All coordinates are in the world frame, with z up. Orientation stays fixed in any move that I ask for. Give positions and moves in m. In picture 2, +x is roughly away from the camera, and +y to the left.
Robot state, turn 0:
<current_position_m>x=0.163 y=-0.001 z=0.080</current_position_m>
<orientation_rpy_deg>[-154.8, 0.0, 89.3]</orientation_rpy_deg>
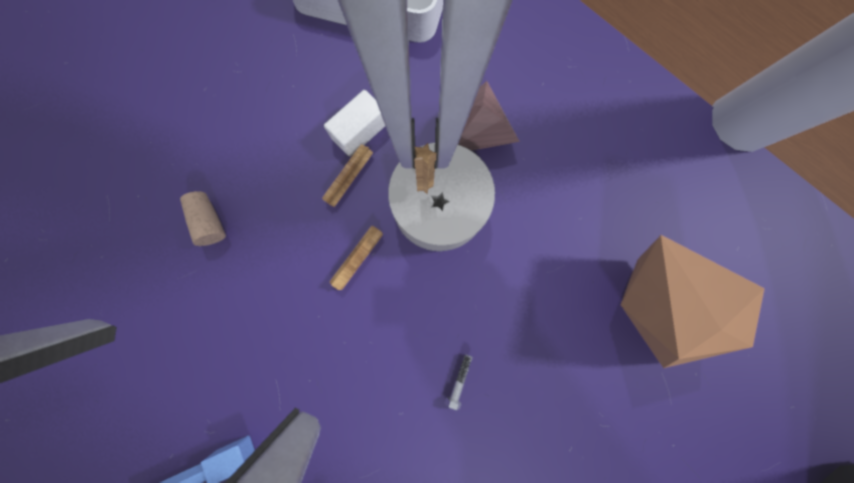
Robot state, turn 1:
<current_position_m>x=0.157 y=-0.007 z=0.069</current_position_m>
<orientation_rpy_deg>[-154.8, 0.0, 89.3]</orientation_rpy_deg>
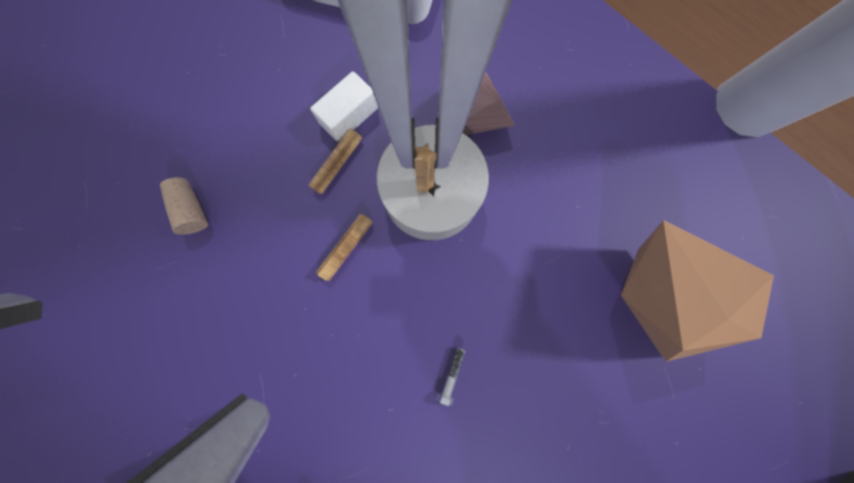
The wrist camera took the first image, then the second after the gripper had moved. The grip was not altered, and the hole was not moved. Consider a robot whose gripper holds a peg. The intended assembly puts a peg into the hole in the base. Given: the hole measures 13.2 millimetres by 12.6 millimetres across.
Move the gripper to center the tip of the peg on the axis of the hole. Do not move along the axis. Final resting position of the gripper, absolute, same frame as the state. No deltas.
x=0.157 y=-0.011 z=0.069
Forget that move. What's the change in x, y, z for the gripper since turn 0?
x=-0.006 y=-0.006 z=-0.011
